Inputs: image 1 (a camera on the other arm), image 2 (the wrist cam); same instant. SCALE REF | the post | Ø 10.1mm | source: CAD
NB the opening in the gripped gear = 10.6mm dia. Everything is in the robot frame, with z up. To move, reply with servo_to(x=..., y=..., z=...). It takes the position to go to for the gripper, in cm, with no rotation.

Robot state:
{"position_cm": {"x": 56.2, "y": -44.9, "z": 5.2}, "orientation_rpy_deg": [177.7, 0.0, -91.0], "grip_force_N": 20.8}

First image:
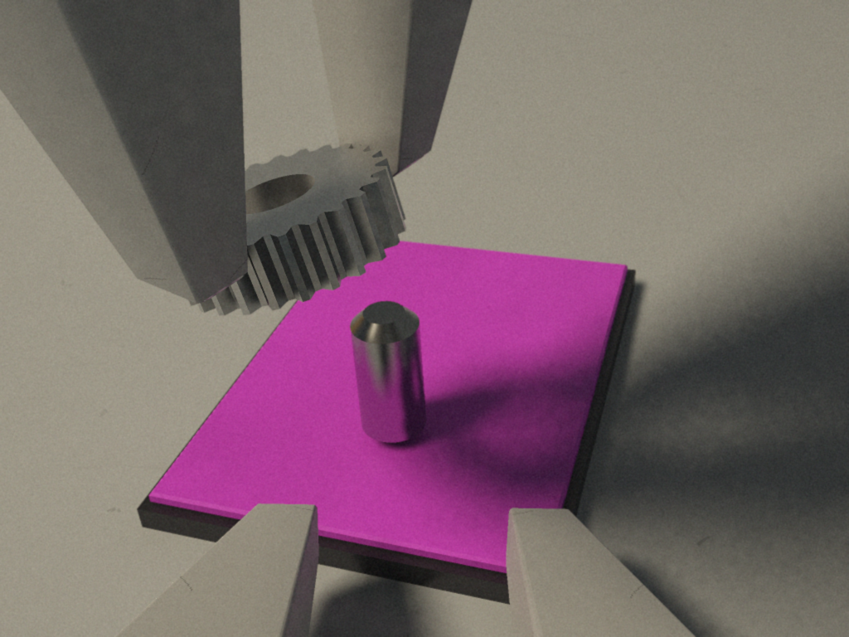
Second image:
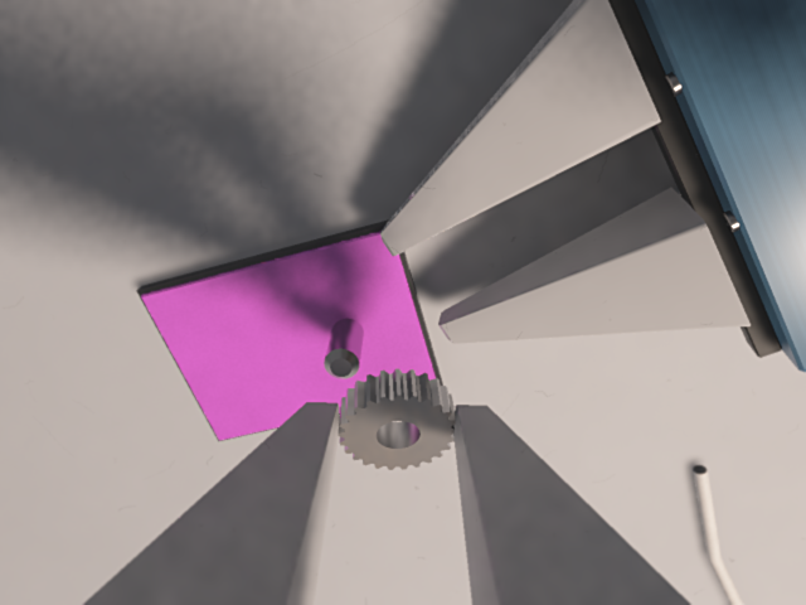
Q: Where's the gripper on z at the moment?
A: 5.2 cm
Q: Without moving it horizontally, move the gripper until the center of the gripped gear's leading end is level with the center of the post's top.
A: servo_to(x=56.2, y=-44.9, z=3.4)
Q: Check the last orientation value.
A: [177.7, 0.0, -91.0]
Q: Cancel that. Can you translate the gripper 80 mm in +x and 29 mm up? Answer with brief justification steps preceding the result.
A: Now at {"x": 56.2, "y": -44.9, "z": 5.2}
Move by {"x": 8.0, "y": 0.0, "z": 2.9}
x: 56.2 + 8.0 = 64.2
y: -44.9 + 0.0 = -44.9
z: 5.2 + 2.9 = 8.1
Answer: servo_to(x=64.2, y=-44.9, z=8.1)
